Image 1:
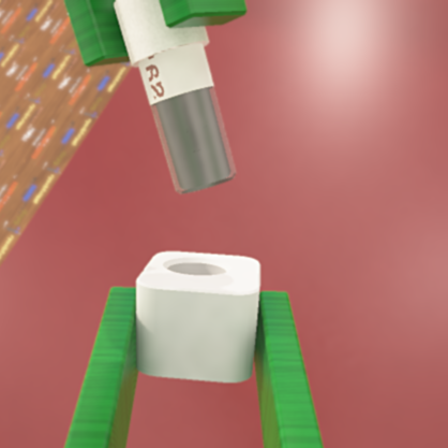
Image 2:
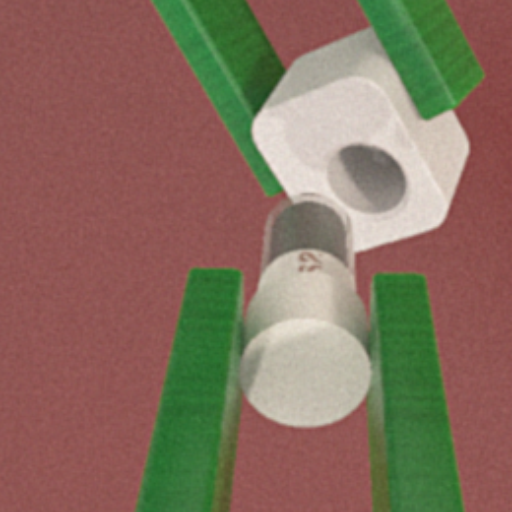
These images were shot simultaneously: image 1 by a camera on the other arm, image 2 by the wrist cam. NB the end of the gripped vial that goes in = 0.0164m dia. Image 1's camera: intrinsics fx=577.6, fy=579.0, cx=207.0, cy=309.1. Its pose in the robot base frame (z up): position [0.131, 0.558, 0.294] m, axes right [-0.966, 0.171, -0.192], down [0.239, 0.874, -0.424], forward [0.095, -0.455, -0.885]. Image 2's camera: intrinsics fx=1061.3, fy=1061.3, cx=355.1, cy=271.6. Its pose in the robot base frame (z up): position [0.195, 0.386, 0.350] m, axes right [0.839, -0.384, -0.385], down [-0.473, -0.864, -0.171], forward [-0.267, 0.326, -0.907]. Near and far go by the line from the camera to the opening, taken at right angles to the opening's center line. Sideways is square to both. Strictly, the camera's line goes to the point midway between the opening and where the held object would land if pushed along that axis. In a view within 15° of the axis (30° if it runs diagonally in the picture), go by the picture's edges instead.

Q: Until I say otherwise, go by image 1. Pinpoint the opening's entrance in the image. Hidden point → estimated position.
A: (197, 265)
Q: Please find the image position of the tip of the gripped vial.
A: (207, 185)
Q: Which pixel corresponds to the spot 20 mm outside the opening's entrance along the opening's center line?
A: (200, 194)
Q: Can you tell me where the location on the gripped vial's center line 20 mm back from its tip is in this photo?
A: (185, 107)
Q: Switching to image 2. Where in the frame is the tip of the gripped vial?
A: (309, 230)
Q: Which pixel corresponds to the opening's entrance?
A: (364, 183)
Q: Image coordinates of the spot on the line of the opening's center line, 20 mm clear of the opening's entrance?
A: (337, 239)
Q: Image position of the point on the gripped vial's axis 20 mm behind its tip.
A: (307, 284)
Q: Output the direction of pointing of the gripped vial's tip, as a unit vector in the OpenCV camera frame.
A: [-0.03, -0.50, 0.87]
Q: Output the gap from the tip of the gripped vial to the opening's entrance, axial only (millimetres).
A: 23 mm
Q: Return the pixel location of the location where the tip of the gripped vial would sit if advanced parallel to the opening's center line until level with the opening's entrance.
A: (343, 164)
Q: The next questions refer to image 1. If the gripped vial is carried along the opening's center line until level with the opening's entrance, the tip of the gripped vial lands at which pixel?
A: (202, 271)
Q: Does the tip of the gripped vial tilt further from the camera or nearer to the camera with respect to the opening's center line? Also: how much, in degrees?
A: nearer, 2°
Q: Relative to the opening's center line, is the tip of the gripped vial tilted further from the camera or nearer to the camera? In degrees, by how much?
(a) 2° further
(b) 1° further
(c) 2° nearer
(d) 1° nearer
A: c
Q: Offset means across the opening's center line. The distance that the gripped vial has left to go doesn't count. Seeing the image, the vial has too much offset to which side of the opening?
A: The right
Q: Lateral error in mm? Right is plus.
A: 2 mm
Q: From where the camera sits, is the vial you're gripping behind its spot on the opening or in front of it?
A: In front
